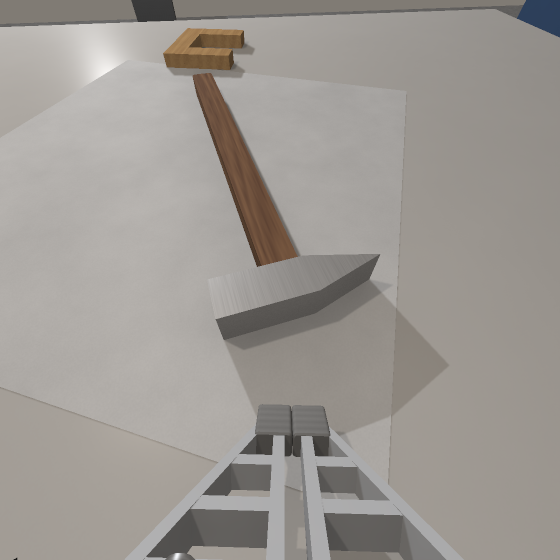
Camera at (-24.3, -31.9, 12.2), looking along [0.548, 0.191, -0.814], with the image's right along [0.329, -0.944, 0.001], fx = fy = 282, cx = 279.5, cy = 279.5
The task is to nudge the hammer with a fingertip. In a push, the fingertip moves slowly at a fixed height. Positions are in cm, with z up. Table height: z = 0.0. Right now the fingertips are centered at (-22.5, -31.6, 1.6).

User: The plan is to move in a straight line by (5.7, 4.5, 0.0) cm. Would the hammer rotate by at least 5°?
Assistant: Yes.
